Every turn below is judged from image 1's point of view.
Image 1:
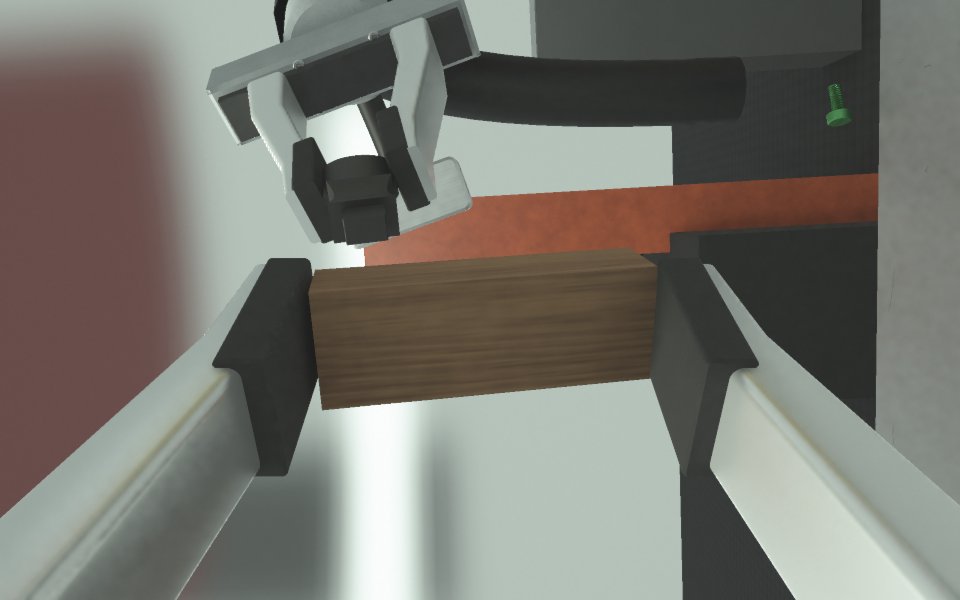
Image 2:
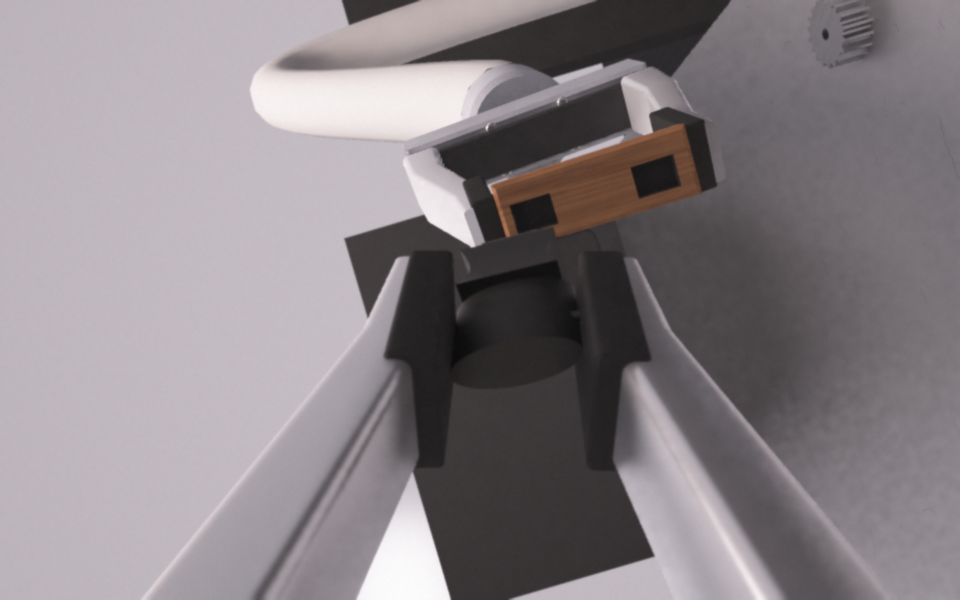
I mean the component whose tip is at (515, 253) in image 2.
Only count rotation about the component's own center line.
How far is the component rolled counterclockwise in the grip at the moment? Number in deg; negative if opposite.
-16
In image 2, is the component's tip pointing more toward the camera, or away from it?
away
